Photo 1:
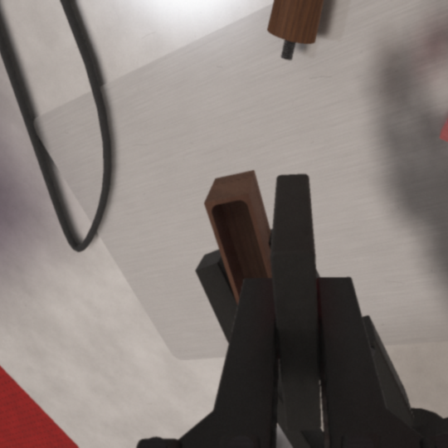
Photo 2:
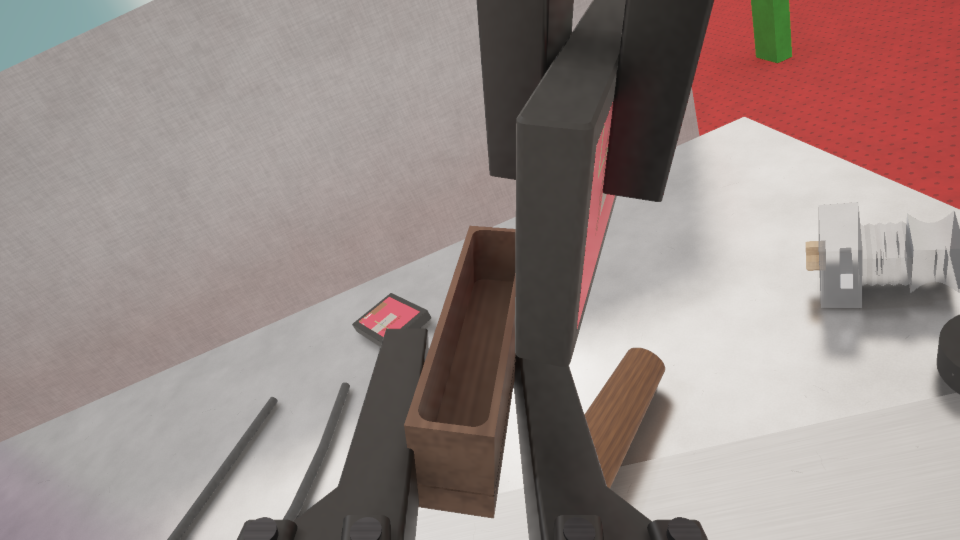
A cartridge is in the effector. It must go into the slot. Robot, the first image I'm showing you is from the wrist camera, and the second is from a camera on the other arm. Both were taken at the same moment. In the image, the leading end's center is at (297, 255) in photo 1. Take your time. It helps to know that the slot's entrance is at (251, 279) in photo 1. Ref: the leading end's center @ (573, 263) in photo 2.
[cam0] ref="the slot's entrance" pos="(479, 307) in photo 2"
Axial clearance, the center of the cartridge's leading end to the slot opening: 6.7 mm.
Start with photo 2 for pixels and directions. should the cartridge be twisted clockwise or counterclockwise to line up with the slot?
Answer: counterclockwise
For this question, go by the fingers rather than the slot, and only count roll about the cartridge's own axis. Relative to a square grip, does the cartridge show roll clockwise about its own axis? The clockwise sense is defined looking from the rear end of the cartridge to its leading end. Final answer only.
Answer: No
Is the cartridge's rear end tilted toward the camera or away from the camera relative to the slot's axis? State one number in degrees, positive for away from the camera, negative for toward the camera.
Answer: -3.3
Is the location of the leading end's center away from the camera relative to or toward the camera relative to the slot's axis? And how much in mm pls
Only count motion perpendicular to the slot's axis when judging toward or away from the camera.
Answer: Away, 8.3 mm
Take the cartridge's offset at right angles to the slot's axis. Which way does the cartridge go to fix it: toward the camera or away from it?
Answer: Toward the camera, 8.3 mm.
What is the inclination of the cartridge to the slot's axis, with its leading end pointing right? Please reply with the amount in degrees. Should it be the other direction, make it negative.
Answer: 1.0
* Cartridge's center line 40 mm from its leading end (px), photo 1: (298, 339)
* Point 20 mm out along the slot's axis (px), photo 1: (246, 312)
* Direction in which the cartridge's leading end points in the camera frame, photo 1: [0.00, -0.48, 0.88]
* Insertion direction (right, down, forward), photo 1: [0.00, -0.43, 0.90]
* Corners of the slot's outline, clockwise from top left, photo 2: (474, 229), (522, 232), (486, 428), (414, 419)
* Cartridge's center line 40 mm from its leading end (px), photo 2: (591, 75)
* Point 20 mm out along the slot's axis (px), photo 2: (477, 227)
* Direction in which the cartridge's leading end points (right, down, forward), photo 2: [0.05, 0.76, 0.64]
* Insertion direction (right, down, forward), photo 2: [0.02, 0.80, 0.60]
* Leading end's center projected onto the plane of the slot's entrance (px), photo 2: (571, 288)
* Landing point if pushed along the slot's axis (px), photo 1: (296, 246)
